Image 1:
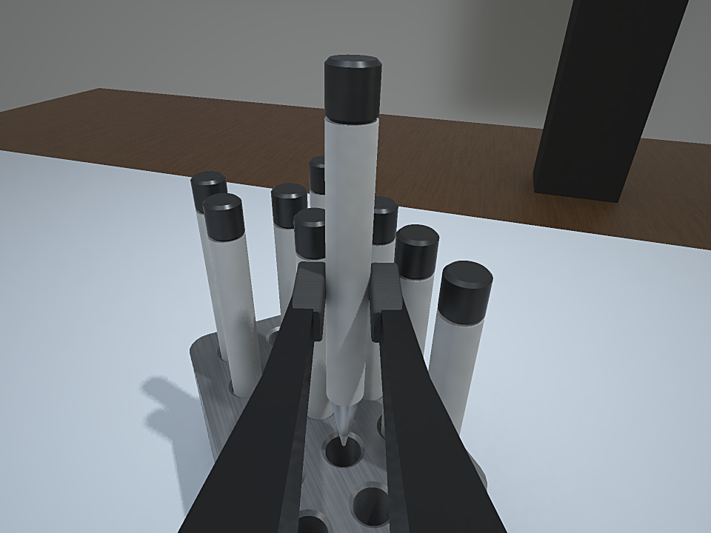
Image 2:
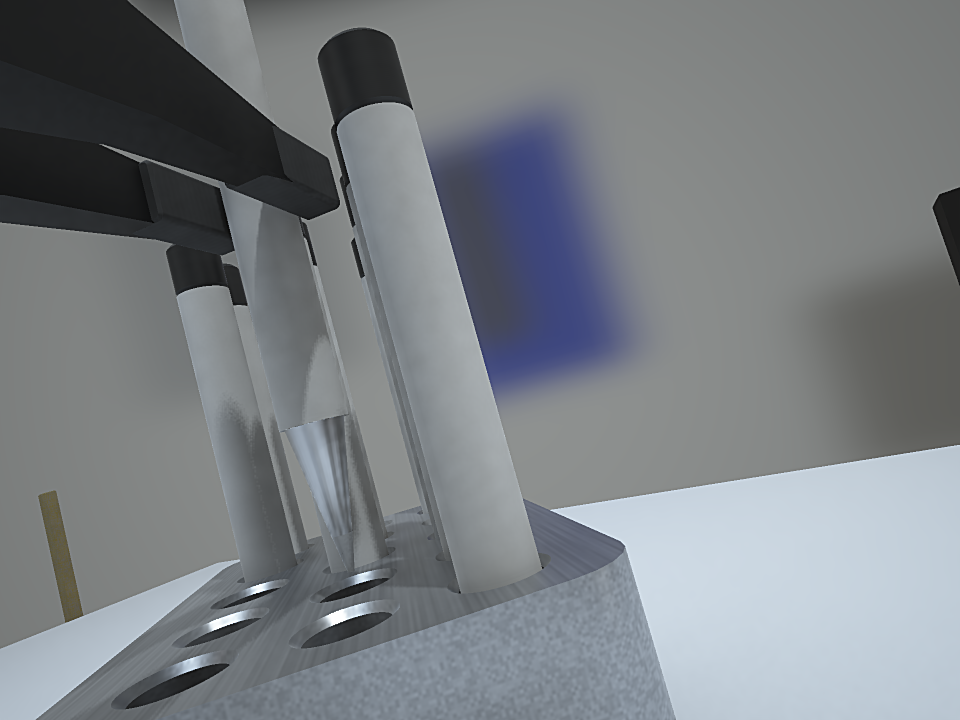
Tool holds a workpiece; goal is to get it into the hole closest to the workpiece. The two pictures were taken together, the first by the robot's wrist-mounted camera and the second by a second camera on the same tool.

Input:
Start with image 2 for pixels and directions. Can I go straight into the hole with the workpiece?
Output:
Yes. It's lined up and straight, so slide it straight in.
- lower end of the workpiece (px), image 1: (343, 444)
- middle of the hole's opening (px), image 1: (343, 448)
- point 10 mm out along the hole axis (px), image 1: (343, 430)
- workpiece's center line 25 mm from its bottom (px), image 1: (345, 394)
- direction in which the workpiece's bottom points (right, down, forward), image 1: [-0.03, 0.85, 0.53]
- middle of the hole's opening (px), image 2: (353, 584)
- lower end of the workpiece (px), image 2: (351, 571)
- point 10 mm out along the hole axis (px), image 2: (339, 527)
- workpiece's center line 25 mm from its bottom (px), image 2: (316, 430)
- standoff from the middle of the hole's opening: 2.3 mm
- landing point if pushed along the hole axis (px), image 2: (354, 584)
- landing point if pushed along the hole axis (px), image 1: (343, 448)
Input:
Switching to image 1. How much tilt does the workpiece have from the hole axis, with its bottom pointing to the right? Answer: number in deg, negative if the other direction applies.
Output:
0
